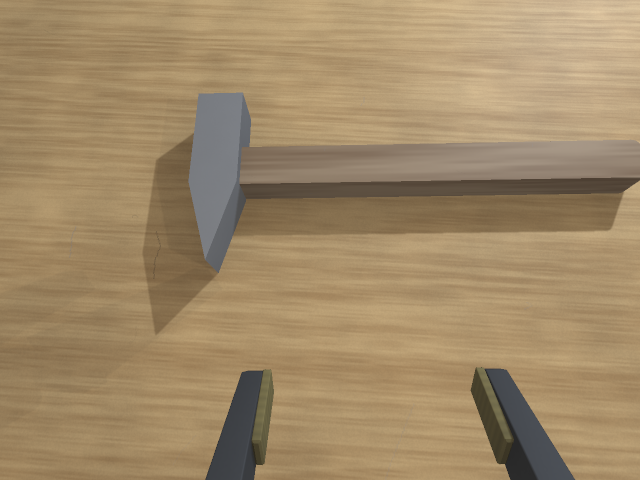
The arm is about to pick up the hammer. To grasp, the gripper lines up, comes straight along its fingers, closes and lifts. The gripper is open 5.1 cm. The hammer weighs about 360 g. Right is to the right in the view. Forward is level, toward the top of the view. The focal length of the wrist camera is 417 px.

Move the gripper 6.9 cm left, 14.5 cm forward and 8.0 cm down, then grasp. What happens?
It's held firmly, and lifts cleanly.

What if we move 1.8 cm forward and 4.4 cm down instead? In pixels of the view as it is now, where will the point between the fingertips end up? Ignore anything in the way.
(359, 329)

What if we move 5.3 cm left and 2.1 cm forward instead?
(175, 297)

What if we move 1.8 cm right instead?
(442, 378)

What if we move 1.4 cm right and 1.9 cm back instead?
(434, 460)
